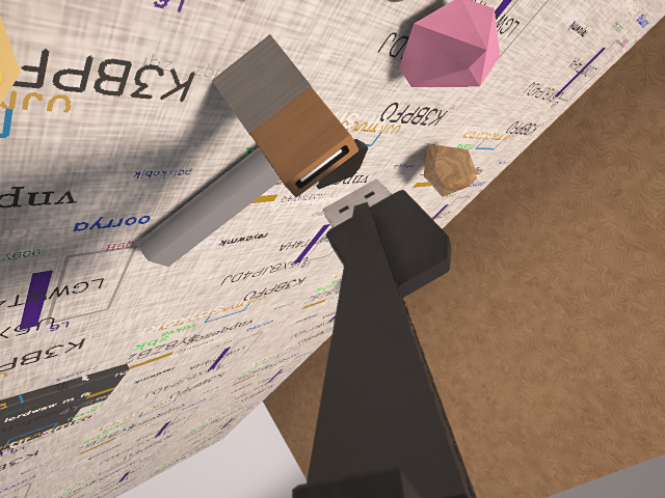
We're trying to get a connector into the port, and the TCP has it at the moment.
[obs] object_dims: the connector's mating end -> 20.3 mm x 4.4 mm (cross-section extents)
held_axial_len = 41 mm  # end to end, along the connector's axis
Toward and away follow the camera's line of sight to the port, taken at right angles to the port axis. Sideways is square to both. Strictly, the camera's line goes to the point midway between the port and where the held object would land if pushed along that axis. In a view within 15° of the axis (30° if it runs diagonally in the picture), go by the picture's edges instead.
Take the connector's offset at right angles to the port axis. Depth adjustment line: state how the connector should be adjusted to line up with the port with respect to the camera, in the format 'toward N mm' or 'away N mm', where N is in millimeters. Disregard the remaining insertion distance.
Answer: toward 2 mm

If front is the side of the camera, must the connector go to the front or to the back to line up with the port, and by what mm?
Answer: To the front, 2 mm.

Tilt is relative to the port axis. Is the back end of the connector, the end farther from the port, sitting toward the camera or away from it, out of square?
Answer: Toward the camera

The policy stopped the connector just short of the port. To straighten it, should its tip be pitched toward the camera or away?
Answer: Its tip should be pitched toward the camera.

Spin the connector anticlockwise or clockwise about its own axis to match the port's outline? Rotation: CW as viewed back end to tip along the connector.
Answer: Anticlockwise
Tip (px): (351, 198)
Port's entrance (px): (322, 167)
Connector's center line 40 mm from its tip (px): (414, 279)
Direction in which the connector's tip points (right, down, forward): [-0.37, -0.59, 0.72]
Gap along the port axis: 14 mm
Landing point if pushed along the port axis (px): (328, 167)
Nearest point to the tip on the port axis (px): (345, 198)
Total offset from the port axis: 3 mm
